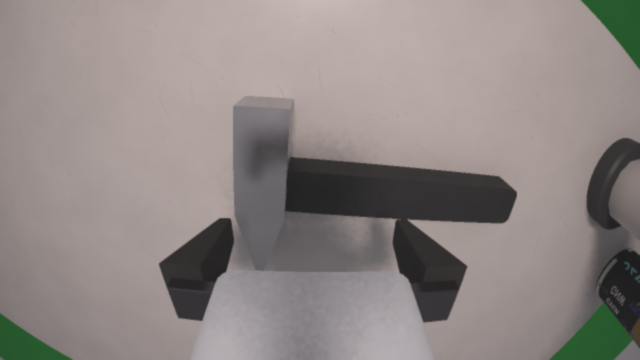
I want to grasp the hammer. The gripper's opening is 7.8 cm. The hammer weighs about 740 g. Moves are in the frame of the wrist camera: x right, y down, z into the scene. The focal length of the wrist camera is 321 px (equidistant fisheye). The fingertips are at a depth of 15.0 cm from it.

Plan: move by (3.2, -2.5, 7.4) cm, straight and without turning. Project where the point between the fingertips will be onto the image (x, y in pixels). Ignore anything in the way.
(361, 178)

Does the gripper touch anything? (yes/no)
yes

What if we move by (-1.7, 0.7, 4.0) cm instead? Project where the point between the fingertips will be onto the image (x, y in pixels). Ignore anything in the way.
(285, 232)

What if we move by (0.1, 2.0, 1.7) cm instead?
(316, 263)

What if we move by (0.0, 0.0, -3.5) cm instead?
(311, 246)

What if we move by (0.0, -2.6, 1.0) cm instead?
(313, 177)
